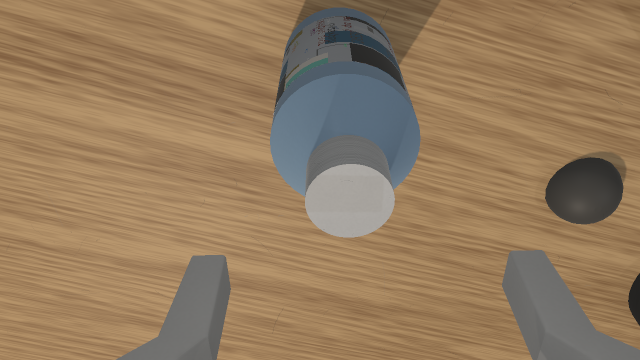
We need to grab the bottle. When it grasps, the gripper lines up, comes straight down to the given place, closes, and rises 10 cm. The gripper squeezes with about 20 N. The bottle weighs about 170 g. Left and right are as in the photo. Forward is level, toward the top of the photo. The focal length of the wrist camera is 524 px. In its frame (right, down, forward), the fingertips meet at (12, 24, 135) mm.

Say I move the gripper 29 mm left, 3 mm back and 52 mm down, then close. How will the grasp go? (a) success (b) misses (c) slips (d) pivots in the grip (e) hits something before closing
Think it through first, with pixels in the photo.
Open fingertips: (166, 174) and (373, 171)
Their height above the table: 104 mm
Way in: a finger hits the bottle at (387, 218).
Answer: e

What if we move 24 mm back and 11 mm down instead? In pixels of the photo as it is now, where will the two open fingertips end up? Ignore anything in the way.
(241, 309) and (479, 306)

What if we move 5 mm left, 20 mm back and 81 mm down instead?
(249, 173) and (423, 170)

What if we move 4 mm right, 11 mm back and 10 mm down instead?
(252, 279) and (502, 275)

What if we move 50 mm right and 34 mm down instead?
(403, 198) and (632, 194)

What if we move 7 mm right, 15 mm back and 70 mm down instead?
(276, 179) and (461, 175)

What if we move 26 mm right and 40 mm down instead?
(327, 188) and (549, 184)

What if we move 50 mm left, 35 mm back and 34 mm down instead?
(108, 281) and (311, 278)

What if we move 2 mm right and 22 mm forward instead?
(226, 205) and (529, 200)
